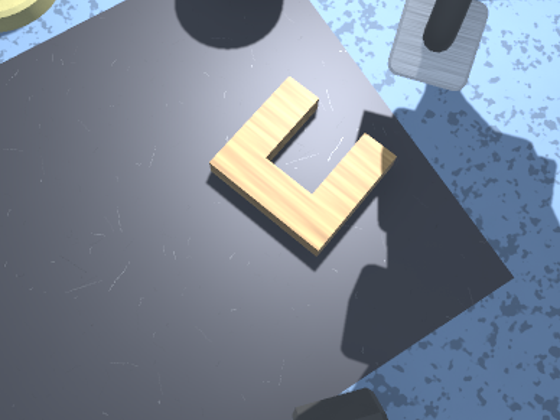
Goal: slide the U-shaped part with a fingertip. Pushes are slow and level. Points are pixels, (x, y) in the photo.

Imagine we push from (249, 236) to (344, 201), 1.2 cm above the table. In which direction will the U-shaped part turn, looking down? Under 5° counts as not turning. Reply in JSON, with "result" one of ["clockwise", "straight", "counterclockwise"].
{"result": "counterclockwise"}
